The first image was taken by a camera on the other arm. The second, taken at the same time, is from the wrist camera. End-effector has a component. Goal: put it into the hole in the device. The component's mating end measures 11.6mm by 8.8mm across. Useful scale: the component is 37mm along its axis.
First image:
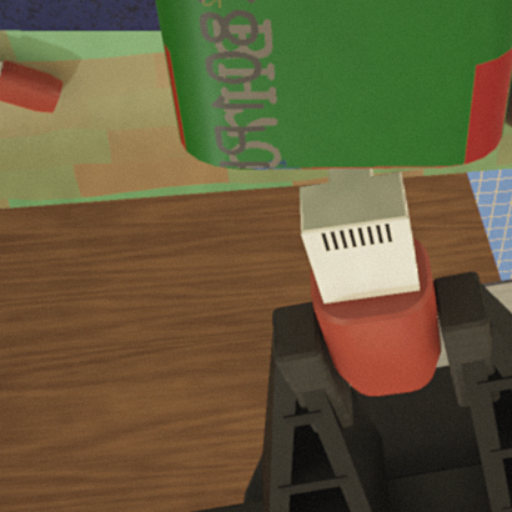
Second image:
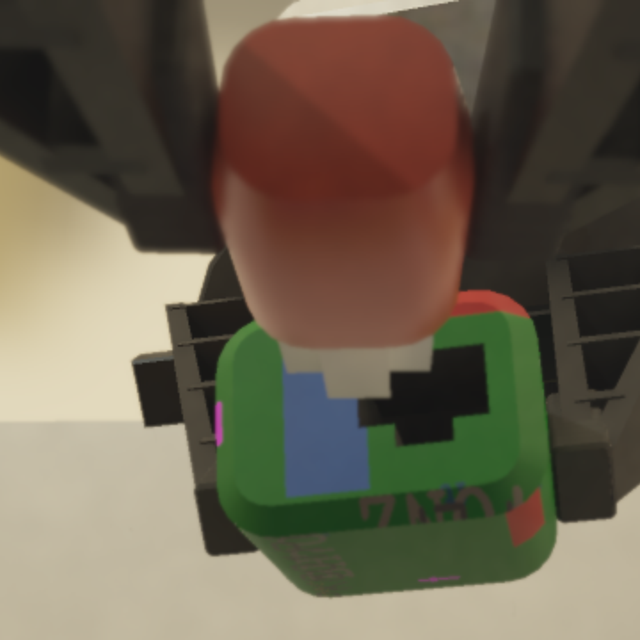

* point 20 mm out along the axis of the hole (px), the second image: (384, 282)
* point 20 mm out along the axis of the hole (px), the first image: (382, 249)
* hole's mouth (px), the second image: (421, 385)
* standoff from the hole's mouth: 12.2 mm
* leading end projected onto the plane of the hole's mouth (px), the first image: (352, 115)
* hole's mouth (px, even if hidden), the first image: (387, 115)
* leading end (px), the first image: (352, 201)
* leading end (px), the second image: (358, 333)
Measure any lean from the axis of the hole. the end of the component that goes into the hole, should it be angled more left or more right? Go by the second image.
right
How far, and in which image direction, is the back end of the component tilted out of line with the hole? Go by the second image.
6° to the right
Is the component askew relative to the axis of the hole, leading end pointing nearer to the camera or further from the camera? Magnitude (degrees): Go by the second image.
further, 10°
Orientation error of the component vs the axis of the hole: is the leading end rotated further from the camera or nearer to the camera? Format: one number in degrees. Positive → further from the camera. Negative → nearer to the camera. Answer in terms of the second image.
10
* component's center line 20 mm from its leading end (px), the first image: (375, 296)
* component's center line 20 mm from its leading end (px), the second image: (349, 237)
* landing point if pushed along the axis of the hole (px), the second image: (382, 391)
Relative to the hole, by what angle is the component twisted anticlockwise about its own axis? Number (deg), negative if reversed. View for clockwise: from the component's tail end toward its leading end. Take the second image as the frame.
-3
